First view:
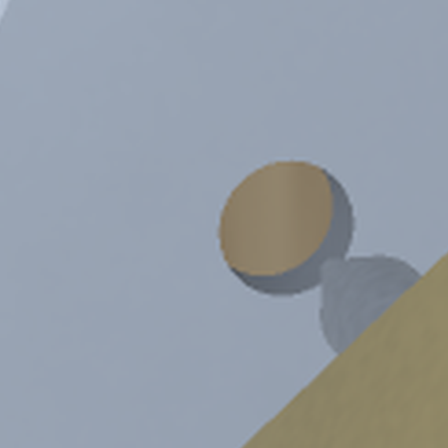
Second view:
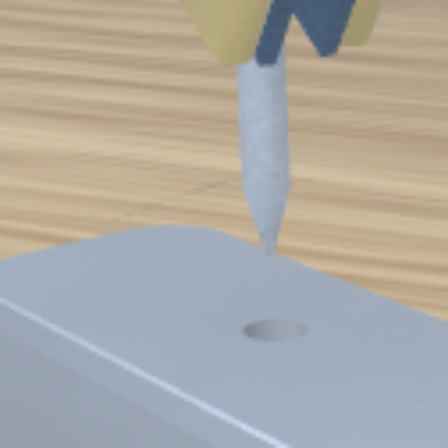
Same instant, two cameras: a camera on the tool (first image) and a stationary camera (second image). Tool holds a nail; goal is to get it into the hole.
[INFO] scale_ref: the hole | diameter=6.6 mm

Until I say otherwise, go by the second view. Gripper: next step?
It's lined up and straight, so guide it straight in.
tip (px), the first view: [329, 267]
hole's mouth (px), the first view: [286, 228]
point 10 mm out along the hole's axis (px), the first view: [345, 283]
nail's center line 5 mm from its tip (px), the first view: [360, 296]
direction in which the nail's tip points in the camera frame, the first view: [-0.30, -0.25, 0.92]
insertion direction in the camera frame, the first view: [-0.31, -0.26, 0.92]
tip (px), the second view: [269, 255]
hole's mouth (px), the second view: [275, 329]
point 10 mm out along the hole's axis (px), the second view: [271, 236]
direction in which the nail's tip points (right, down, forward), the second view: [0.05, 0.97, 0.22]
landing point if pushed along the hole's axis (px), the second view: [272, 329]
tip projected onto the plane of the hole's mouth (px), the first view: [283, 224]
